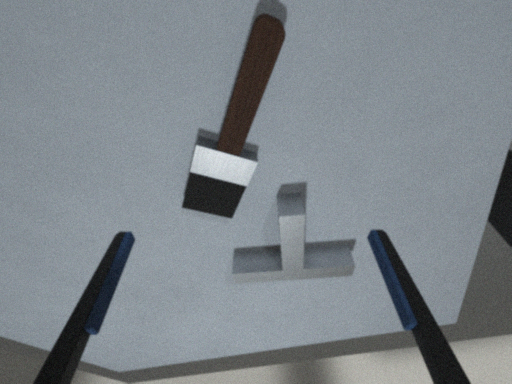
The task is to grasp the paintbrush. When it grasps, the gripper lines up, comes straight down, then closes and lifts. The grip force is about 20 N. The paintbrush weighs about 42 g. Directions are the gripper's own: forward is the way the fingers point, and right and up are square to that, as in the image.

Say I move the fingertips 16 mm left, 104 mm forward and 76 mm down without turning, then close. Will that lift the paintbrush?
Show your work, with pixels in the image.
Open fingertips: (181, 192) and (285, 191)
Their height above the table: 7 mm
Way in: clear.
The fingers overlap it by 5 mm from their tips.
Width at the pads: 48 mm
Once gripped, the pads press on it about 10° from head-on.
Weight: about 42 g
Center of mass: (226, 154), 42 mm horizontally from the middle of where it's gripped
The pads can hold that.
Answer: Yes.

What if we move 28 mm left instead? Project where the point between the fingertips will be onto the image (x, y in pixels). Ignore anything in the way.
(179, 234)

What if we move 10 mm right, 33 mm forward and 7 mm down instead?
(270, 189)

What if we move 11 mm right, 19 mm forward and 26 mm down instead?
(273, 235)
